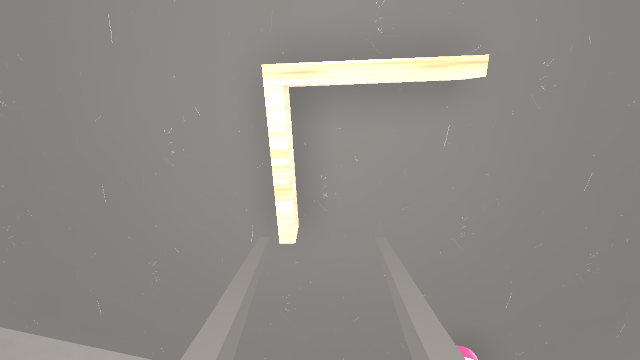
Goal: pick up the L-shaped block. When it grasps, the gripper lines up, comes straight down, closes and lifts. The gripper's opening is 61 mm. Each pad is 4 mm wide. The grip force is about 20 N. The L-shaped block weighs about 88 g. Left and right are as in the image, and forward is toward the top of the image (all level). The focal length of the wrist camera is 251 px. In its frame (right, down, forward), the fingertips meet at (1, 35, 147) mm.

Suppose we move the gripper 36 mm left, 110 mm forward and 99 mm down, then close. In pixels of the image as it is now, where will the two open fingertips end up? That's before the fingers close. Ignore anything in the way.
(241, 58) and (315, 58)

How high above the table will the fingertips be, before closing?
4 mm

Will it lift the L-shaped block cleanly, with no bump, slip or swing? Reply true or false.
false

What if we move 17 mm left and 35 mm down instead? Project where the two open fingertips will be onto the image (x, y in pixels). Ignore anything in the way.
(255, 213) and (340, 213)

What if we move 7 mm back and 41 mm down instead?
(281, 218) and (362, 218)

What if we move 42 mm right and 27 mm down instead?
(339, 219) and (428, 218)

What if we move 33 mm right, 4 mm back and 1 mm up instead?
(326, 247) and (430, 247)

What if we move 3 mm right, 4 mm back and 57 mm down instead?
(288, 206) and (363, 206)

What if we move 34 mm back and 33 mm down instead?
(281, 255) and (362, 255)

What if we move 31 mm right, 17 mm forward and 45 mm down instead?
(322, 186) and (405, 186)

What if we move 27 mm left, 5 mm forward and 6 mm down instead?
(226, 227) and (327, 227)
